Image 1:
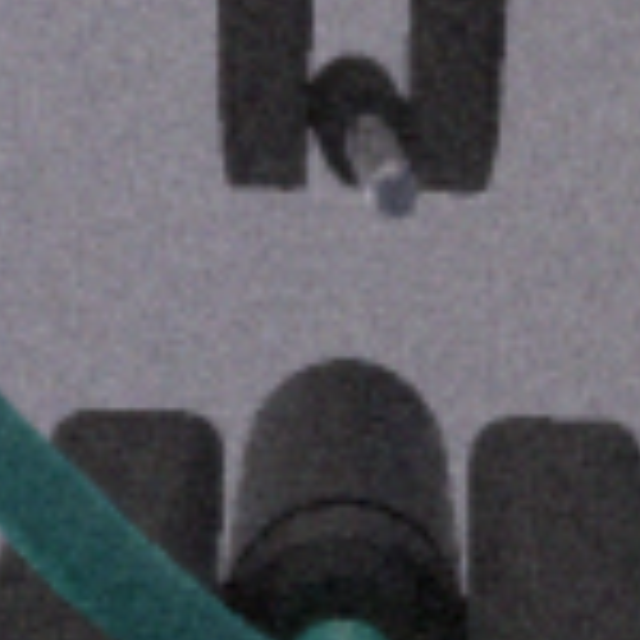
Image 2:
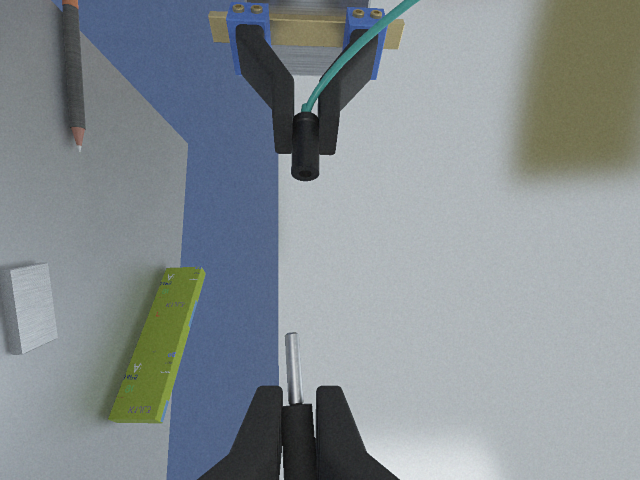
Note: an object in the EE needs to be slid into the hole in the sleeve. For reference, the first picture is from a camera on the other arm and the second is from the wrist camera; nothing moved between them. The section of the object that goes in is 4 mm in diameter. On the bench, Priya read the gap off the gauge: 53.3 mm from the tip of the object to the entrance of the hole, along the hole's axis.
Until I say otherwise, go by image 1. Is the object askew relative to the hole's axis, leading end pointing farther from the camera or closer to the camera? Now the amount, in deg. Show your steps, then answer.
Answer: Leading end at (392, 194)
30 mm back along its center line: (355, 107)
If it were straight, that would be at (386, 123)
The difference has a component of 17.3 px closer to the camera
At about 12.04 px/mm, that's 17.3 / 12.04 = 1.4 mm
Its rear end leans asin(1.4 / 30) = 3° that way, so its leading end points farther from the camera
Answer: 3 deg farther

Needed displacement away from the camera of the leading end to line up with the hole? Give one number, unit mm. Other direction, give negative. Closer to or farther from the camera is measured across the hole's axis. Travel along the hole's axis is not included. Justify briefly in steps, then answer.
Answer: Image 1: leading end at (392, 194), hole at (344, 469)
Image 2: leading end at (291, 333), hole at (305, 173)
Let g be the gap along the axis, d the offset away from image 1's camera, and s the offset to the right in image 1
s ≈ 3.4 mm
In image 1 it looks 17.7 mm out along the axis: 0.3 g - 0.95 d + 0.05 s = 17.7
In image 2 it looks 43.6 mm out along the axis: 0.84 g + 0.54 d - 0.04 s = 43.6
Solving: g = 53.1 mm, d = -1.7 mm
Answer: 1.7

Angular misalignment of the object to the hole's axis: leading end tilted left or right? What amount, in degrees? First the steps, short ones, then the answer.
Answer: Leading end at (392, 194)
30 mm back along its center line: (355, 107)
If it were straight, that would be at (386, 123)
The difference has a component of 30.5 px left
At about 11.43 px/mm, that's 30.5 / 11.43 = 2.7 mm
Its rear end leans asin(2.7 / 30) = 5° that way, so its leading end points right
Answer: 5 deg right

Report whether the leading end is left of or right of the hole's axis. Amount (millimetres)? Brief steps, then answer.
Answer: Leading end at (392, 194), hole at (344, 469)
Gap along the axis ≈ 53.3 mm
Pushed straight in, it lands at (413, 424)
Its miss has a component of 70.4 px right
Scale that way ≈ 20.94 px/mm
Offset = 70.4 / 20.94 = 3.4 mm
Answer: 3.4 mm right
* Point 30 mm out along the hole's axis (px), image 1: (346, 305)
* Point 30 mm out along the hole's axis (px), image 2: (304, 256)
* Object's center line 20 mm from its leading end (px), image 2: (296, 414)
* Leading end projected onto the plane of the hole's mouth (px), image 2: (295, 170)

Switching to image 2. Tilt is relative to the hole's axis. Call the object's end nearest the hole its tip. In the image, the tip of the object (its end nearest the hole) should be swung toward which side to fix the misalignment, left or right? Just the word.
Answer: right

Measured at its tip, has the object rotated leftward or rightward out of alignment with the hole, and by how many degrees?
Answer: Leftward, 5°
